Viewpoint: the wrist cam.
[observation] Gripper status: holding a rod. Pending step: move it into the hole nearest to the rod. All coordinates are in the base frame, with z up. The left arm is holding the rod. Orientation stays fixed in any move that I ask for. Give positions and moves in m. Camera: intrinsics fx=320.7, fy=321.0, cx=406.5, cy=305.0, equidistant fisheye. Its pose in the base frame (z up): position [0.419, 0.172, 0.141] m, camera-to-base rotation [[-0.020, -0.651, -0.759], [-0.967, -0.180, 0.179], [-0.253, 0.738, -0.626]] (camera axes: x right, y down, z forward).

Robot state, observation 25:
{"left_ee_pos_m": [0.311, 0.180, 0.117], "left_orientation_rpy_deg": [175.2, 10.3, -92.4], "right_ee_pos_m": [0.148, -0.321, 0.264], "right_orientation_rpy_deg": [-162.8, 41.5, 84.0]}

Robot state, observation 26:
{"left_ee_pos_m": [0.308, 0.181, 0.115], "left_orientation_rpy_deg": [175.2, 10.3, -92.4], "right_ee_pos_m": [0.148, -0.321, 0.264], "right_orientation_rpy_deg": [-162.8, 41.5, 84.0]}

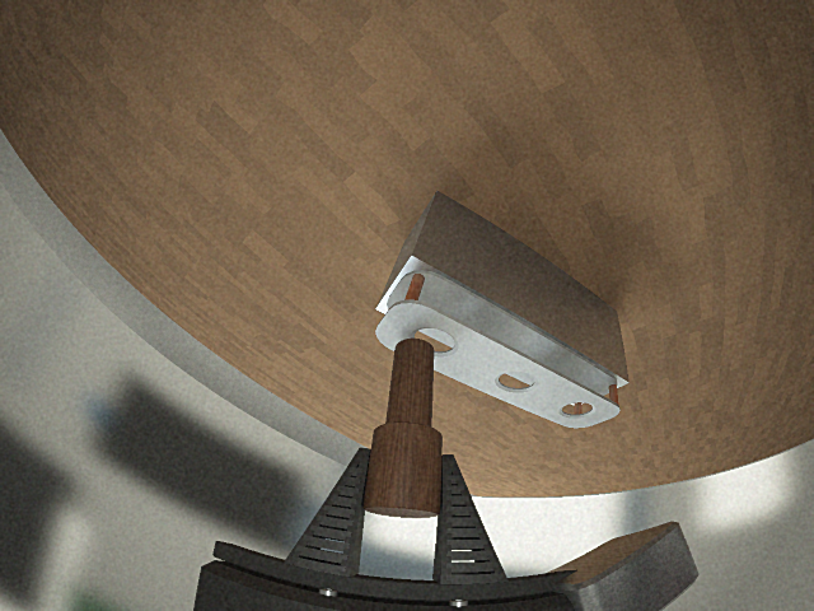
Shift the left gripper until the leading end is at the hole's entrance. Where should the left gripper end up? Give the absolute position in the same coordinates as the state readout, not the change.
[0.312, 0.173, 0.112]
